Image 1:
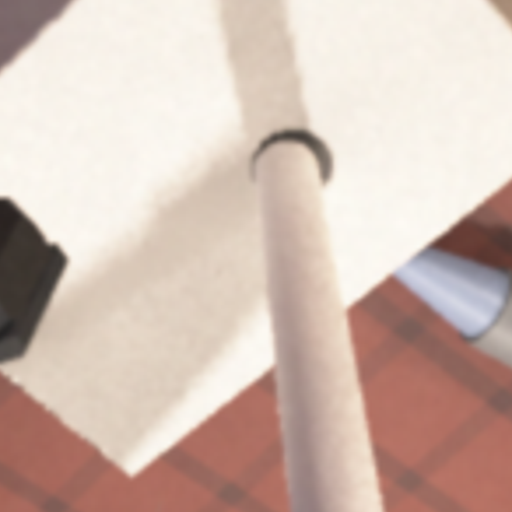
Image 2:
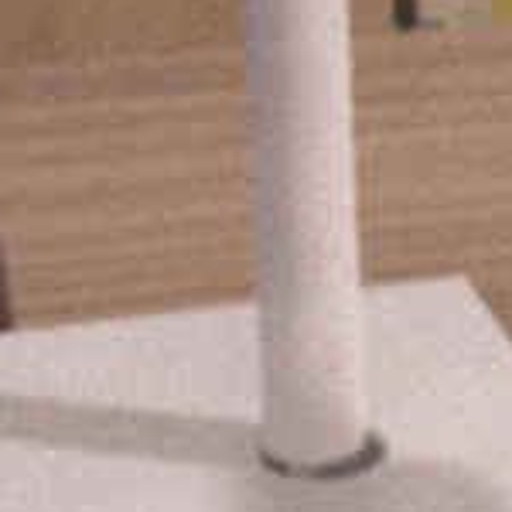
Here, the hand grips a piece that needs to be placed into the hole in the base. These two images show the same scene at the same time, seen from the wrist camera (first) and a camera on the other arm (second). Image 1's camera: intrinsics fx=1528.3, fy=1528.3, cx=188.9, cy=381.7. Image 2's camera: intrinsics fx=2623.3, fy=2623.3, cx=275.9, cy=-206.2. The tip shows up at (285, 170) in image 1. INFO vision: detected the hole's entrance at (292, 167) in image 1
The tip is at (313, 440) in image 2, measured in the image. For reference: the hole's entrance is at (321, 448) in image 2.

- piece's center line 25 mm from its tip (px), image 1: (301, 278)
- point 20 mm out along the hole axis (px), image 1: (305, 250)
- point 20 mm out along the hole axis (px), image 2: (309, 197)
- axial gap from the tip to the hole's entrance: 1.0 mm
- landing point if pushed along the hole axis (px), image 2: (314, 453)
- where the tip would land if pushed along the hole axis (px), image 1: (285, 166)
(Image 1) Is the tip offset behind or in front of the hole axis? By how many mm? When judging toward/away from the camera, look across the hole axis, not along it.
0.2 mm in front
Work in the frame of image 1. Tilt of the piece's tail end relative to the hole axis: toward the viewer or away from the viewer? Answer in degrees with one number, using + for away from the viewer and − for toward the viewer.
0
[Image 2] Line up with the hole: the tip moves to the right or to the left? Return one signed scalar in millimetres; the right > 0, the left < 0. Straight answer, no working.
0.5
